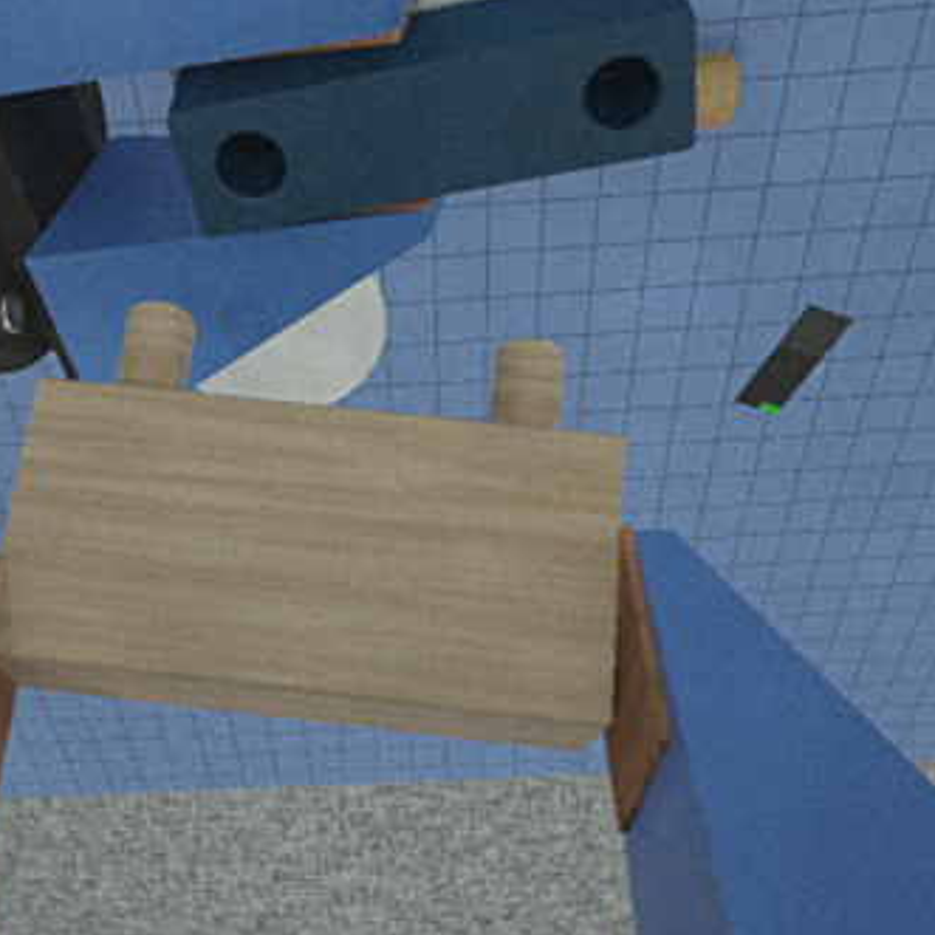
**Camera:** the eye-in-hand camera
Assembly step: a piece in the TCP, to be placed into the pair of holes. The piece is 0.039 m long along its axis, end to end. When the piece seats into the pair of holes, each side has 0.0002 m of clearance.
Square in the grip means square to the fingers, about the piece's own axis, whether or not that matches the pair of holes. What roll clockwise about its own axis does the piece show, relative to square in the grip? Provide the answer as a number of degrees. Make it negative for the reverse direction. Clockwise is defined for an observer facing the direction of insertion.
-1
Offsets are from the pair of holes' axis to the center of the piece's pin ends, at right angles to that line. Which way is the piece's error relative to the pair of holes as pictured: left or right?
Left
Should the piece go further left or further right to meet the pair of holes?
right
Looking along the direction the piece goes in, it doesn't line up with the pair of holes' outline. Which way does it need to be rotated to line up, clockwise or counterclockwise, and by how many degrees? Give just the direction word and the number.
counterclockwise 12
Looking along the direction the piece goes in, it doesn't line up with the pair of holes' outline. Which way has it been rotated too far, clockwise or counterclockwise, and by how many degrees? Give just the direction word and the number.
clockwise 12
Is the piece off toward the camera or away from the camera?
away from the camera
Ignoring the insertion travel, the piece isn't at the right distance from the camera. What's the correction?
Bring it closer to the camera.
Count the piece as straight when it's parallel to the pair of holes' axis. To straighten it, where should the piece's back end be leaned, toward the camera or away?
It should be leaned toward the camera.
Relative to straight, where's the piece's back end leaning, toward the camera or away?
It's leaning away from the camera.
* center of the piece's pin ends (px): (345, 333)
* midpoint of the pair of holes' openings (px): (431, 132)
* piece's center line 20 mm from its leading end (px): (320, 515)
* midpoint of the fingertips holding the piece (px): (305, 583)
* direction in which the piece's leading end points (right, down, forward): [0.12, -0.94, 0.31]
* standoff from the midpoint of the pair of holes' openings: 13.1 mm
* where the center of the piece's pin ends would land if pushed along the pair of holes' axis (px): (346, 263)
